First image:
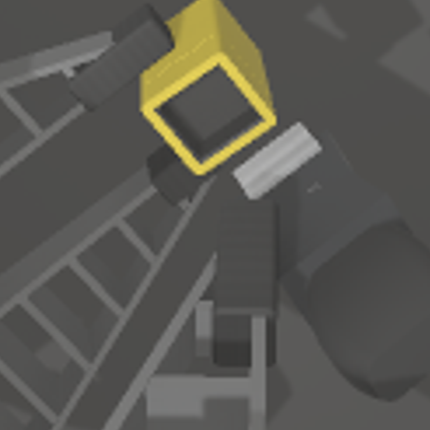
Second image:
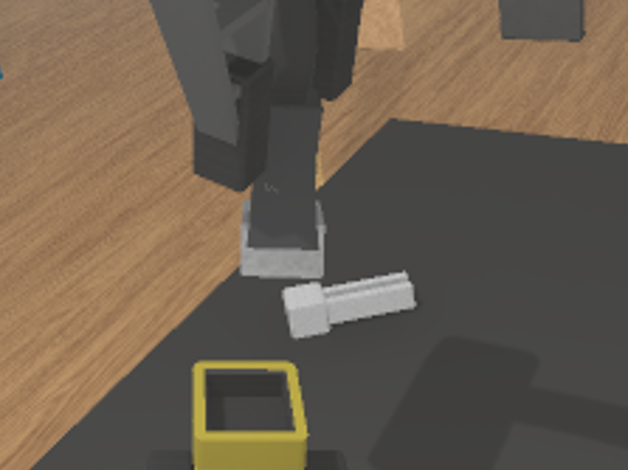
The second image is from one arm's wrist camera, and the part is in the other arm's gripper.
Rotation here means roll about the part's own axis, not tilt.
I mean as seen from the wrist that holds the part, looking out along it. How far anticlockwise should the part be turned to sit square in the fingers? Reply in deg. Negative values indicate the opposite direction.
-32

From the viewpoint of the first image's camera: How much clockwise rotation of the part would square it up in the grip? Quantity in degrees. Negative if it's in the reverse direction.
32

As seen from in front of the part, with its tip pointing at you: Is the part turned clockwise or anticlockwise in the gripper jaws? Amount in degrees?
32° clockwise
